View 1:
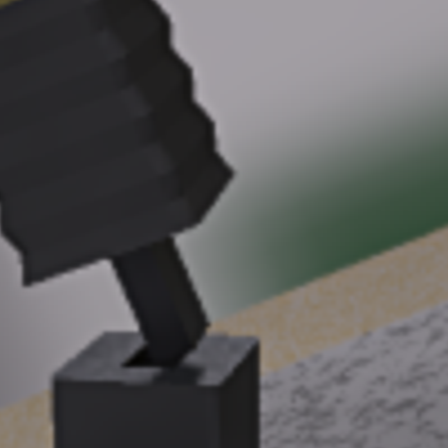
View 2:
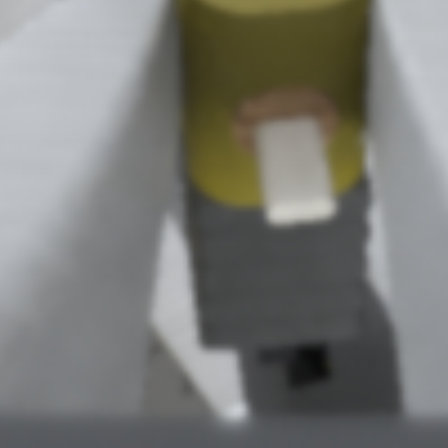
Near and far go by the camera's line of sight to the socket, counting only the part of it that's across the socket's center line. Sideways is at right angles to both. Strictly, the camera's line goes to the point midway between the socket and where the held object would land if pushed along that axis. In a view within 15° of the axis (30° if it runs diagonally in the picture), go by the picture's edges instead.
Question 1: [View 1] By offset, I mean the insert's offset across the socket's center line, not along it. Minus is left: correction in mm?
-2.3 mm

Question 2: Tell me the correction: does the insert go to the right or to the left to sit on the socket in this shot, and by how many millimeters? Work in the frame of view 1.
To the left, 2.3 millimeters

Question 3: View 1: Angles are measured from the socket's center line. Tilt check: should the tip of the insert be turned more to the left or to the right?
left

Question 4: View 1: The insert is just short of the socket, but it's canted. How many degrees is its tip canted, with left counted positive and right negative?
-21°

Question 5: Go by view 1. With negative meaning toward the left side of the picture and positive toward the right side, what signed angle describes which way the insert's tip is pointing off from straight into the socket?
+21°

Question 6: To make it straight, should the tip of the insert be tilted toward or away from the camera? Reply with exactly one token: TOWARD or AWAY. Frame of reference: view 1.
TOWARD

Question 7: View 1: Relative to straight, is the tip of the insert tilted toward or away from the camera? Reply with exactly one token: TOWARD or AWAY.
AWAY

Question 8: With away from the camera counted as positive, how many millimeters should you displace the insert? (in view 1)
2.5 mm

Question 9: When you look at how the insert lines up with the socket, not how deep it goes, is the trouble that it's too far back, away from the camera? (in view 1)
No

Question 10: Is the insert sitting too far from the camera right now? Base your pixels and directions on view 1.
No
